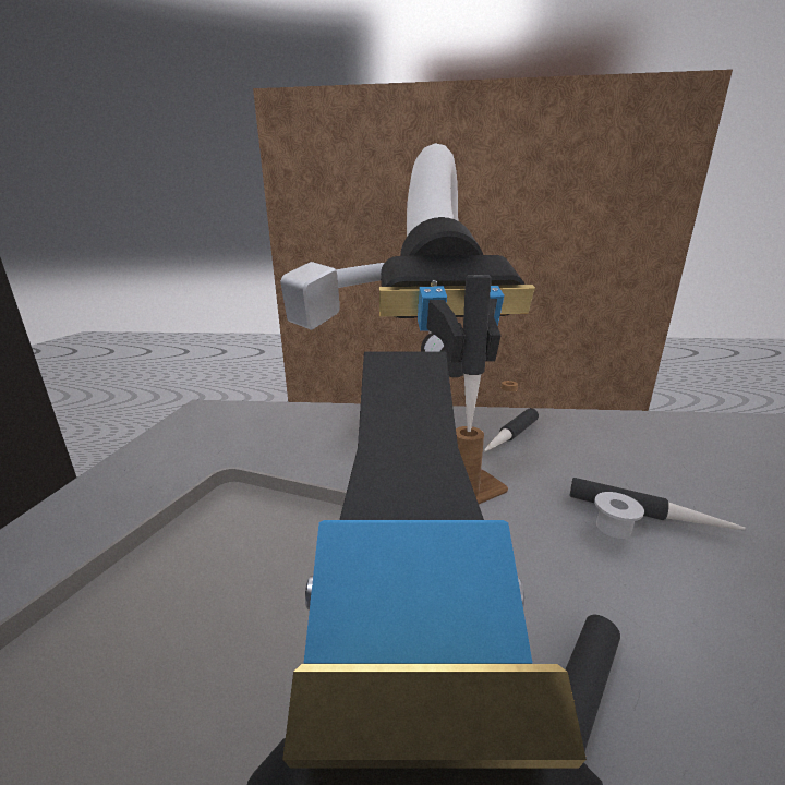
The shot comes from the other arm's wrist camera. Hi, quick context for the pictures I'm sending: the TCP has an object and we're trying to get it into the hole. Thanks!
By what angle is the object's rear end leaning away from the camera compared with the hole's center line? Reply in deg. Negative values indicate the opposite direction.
1
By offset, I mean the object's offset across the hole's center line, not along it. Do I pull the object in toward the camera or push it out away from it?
Push it out away from the camera, 11.2 mm.
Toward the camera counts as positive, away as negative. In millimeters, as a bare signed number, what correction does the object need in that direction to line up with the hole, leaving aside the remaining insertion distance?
-11.2
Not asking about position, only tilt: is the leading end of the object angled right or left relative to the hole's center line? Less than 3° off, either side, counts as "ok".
ok
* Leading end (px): [469, 431]
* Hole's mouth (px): [468, 432]
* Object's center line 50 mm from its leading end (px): [473, 358]
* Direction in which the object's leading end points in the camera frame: [0.01, 0.94, 0.34]
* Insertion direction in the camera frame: [0.01, 0.93, 0.36]
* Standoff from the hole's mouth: 6.6 mm
